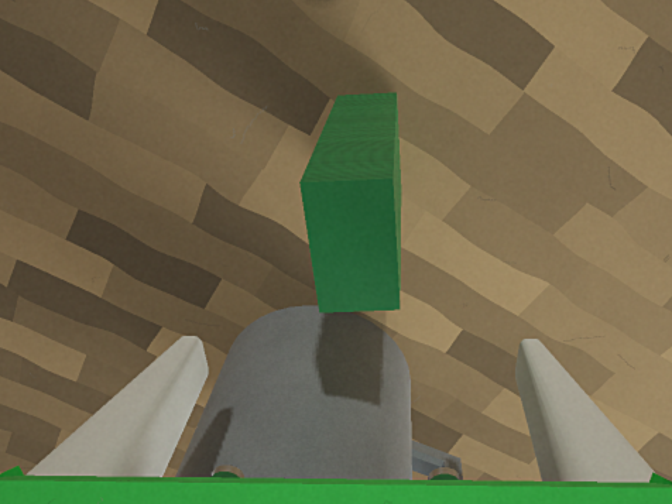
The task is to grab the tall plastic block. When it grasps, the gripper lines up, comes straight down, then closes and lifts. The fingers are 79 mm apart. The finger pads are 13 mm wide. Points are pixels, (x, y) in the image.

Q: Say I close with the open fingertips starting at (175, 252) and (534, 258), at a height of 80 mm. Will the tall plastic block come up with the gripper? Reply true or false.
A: false
